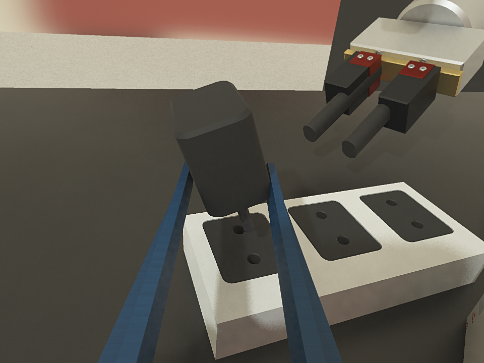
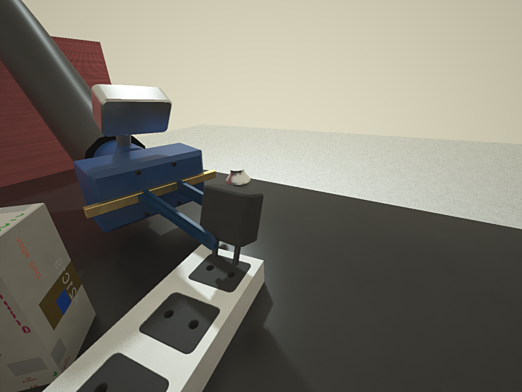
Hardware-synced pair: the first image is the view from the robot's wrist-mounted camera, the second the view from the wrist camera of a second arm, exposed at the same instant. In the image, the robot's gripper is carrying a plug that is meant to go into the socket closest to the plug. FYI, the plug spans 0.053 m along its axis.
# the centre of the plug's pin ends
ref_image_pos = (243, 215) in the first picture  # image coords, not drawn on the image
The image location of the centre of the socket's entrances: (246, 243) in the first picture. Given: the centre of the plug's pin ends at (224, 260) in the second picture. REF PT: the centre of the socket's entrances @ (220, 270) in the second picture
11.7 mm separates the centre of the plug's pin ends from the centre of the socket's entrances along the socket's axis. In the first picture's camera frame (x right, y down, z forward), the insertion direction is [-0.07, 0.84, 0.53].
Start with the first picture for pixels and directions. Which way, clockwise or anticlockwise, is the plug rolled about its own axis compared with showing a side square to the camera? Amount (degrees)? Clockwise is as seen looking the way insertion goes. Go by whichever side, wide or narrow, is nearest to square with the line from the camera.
anticlockwise, 1.3 degrees
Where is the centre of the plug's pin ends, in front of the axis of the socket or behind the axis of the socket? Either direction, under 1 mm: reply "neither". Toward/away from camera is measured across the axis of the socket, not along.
behind
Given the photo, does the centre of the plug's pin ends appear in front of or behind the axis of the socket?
behind
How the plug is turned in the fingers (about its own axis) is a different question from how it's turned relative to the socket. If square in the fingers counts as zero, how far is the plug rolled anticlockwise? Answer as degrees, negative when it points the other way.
13.0
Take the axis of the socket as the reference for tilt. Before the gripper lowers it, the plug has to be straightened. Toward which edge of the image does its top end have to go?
Right
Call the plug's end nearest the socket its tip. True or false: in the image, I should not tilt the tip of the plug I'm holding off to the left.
False
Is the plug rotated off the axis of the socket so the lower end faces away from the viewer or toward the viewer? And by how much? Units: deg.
away, 5.0 degrees
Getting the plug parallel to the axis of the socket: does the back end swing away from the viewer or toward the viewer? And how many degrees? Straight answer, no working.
away, 5.0 degrees
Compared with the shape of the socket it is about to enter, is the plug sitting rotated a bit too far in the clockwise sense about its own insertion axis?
Yes
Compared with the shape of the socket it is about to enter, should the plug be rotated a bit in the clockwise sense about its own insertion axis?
No
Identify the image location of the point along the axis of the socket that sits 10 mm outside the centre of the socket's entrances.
(248, 225)
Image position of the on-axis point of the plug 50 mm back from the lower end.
(207, 110)
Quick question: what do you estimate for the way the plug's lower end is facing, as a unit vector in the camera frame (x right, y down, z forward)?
[0.25, 0.78, 0.57]
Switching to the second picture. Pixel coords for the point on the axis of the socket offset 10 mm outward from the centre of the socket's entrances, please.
(219, 260)
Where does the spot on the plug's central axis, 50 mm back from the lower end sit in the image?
(233, 192)
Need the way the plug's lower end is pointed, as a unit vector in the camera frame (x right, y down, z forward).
[-0.15, 0.98, 0.15]
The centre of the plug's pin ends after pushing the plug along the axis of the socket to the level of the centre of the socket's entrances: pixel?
(226, 272)
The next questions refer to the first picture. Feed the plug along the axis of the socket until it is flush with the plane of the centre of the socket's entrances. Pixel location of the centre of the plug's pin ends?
(241, 235)
